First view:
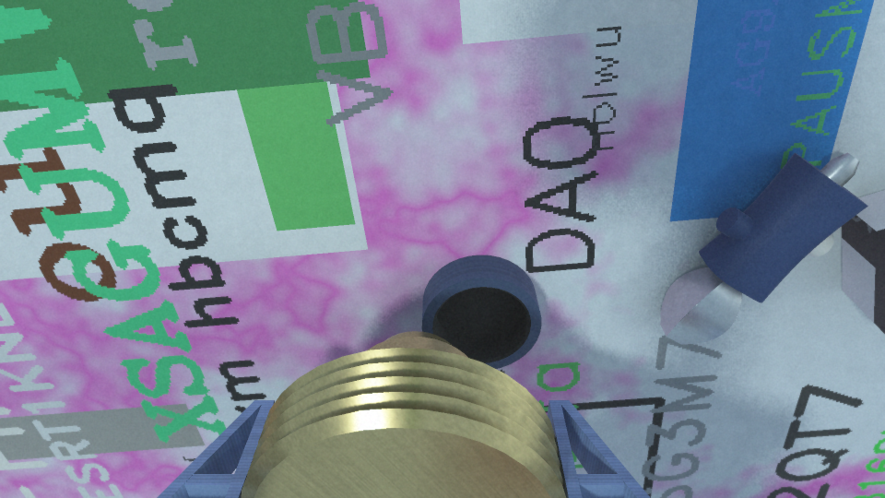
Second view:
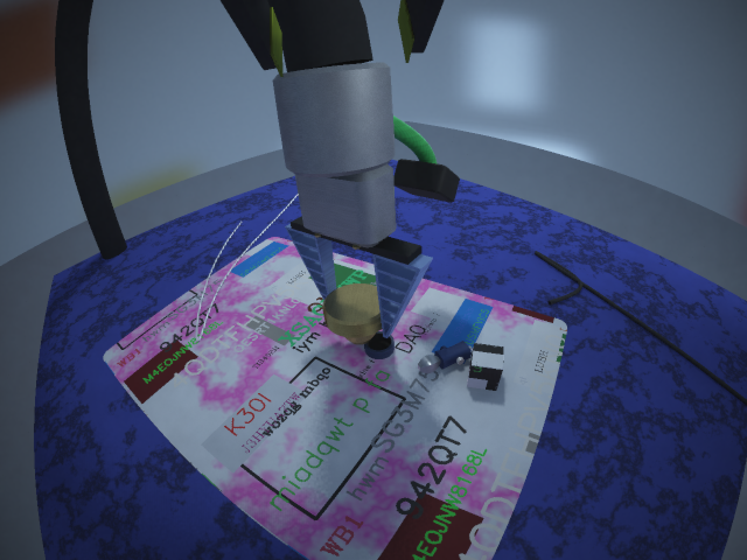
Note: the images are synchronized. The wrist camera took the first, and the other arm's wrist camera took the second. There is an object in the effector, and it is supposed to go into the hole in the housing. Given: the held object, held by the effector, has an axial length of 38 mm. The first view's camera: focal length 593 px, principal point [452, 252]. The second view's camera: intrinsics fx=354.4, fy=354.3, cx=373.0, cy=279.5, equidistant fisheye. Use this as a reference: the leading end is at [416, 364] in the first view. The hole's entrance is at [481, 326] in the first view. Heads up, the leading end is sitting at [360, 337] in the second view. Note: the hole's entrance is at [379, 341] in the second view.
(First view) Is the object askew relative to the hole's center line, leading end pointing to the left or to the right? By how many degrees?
1 degree right
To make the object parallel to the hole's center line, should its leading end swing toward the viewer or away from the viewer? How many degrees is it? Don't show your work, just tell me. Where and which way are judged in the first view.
0 degrees
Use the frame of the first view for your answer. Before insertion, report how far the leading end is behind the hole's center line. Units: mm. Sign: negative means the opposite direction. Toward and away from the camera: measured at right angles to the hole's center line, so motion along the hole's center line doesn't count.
7.0
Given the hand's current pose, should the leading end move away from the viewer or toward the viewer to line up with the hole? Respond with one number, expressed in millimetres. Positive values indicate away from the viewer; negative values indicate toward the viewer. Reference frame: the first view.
-7.0
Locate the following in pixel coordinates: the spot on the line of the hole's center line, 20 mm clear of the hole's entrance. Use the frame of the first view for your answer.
[488, 398]
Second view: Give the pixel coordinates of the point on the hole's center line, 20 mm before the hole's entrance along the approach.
[377, 323]
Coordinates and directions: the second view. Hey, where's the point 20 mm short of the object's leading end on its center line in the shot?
[357, 318]
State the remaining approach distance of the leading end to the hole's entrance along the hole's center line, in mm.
3.4 mm
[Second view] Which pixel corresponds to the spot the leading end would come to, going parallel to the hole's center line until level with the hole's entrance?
[360, 340]
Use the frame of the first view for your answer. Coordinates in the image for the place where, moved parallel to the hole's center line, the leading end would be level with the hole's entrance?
[417, 353]
